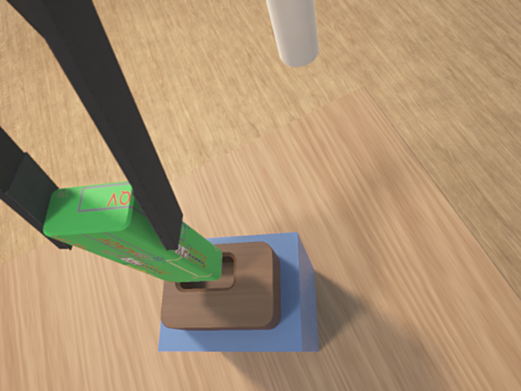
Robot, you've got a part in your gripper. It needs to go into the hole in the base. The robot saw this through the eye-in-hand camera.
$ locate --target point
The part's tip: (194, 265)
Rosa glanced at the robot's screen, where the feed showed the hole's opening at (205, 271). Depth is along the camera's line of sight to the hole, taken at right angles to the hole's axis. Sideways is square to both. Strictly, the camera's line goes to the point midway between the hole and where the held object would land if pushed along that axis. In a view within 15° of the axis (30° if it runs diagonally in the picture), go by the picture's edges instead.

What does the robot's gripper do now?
It's lined up and straight, so slide it straight in.

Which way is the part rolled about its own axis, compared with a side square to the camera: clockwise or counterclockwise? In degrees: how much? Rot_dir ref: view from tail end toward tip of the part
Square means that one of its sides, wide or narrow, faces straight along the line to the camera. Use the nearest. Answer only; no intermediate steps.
Counterclockwise, 28°
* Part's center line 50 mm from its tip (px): (146, 239)
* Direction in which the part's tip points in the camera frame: [0.23, 0.38, 0.90]
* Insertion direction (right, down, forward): [0.22, 0.38, 0.90]
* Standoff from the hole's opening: 17 mm
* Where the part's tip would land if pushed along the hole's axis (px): (205, 272)
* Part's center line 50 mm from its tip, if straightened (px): (146, 239)
